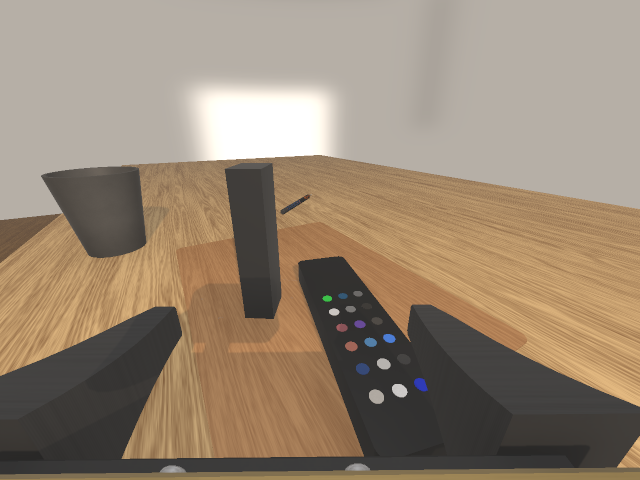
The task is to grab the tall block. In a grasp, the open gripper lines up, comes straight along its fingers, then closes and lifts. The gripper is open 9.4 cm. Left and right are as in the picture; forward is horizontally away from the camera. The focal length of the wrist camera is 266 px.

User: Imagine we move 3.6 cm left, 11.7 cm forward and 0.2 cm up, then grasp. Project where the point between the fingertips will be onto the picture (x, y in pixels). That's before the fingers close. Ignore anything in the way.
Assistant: [262, 222]

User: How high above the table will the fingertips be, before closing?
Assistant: 6.3 cm

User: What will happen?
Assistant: It's held firmly, and lifts cleanly.

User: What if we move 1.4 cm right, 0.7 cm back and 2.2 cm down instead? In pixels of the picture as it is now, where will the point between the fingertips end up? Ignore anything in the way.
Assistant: [328, 373]

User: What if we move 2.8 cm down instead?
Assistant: [296, 368]
